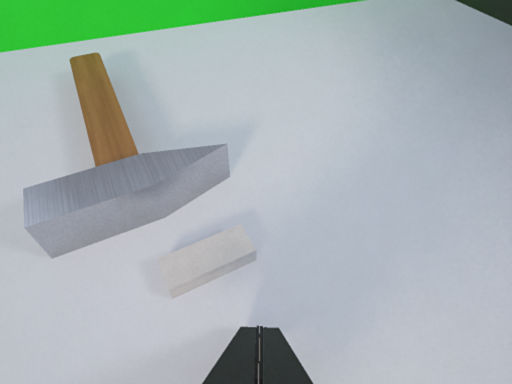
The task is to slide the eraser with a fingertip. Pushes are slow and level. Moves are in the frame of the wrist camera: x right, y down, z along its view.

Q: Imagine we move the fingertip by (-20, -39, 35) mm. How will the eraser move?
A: It slides, and turns counterclockwise by about 40° (seen from above).

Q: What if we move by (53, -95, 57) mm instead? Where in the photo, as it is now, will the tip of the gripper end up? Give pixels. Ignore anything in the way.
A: (339, 151)
